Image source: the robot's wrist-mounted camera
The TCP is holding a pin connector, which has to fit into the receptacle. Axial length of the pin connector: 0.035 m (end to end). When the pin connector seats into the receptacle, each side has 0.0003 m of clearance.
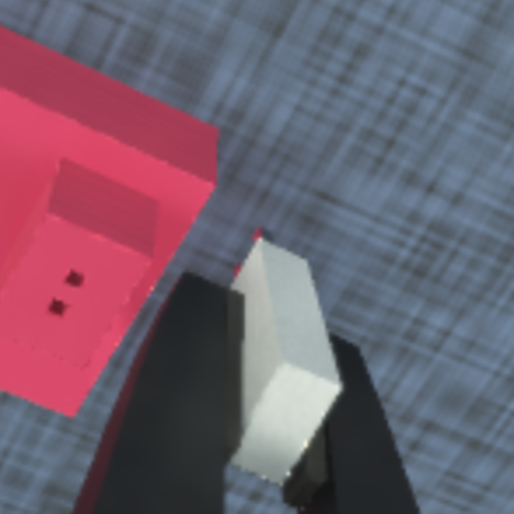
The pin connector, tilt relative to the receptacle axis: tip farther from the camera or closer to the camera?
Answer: Farther
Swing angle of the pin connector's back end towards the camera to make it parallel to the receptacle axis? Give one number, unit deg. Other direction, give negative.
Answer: -10
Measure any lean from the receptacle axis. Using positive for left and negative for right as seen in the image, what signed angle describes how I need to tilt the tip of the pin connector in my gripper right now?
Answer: -3°
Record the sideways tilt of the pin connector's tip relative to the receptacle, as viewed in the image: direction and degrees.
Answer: Left, 3°
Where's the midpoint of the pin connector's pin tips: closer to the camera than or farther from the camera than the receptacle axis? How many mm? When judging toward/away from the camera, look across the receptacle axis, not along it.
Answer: Closer, 13.6 mm
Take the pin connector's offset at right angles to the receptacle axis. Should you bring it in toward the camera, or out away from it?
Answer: Out away from it
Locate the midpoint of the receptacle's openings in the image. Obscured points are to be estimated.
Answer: (65, 295)
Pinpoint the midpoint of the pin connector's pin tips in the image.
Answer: (252, 251)
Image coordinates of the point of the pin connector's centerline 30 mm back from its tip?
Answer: (276, 393)
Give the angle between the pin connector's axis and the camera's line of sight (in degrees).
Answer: 26 degrees
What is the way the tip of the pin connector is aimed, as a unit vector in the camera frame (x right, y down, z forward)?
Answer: [-0.09, -0.23, 0.97]
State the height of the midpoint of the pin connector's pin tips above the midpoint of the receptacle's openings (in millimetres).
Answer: 5.9 mm
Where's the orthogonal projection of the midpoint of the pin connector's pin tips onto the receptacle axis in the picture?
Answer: (58, 324)
